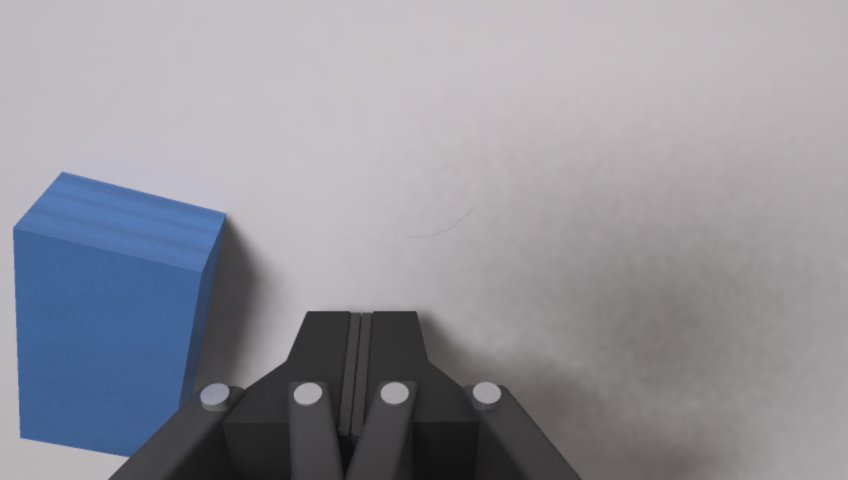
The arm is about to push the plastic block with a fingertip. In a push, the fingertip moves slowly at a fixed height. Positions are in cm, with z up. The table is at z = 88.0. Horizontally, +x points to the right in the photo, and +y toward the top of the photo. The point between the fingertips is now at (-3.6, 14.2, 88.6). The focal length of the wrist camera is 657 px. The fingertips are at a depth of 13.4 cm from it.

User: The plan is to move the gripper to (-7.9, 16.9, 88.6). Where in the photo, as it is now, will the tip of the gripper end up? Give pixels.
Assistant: (114, 248)

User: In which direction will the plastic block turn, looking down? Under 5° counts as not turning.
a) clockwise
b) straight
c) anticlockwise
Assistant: c

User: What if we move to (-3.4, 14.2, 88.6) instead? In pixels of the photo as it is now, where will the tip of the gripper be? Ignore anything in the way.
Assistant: (374, 351)
